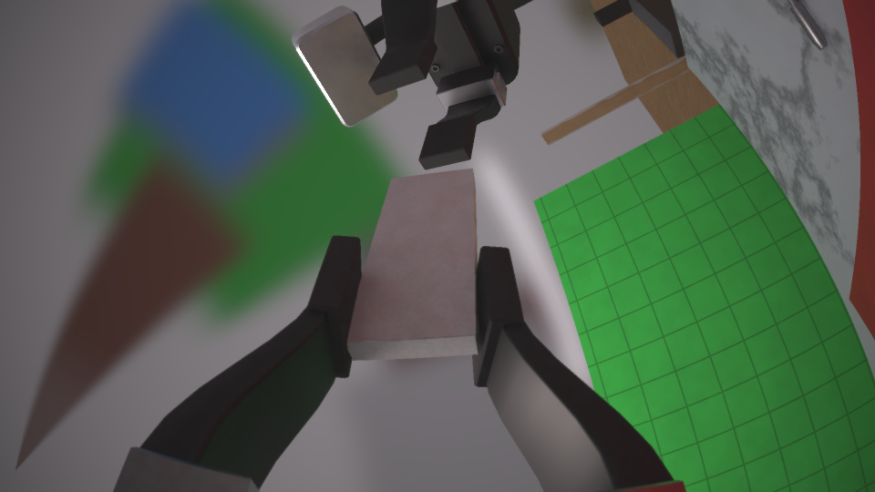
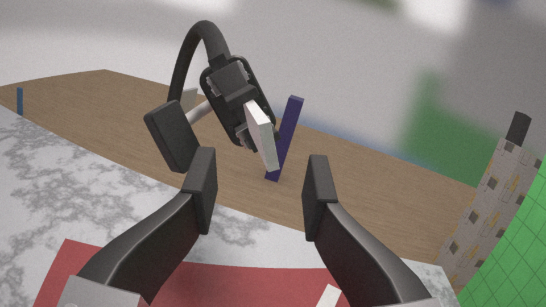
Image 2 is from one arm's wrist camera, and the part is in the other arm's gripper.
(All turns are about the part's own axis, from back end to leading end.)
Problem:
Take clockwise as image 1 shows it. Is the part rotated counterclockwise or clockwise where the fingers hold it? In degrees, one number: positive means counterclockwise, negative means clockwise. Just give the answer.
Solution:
15
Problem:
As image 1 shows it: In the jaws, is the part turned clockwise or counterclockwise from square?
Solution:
counterclockwise
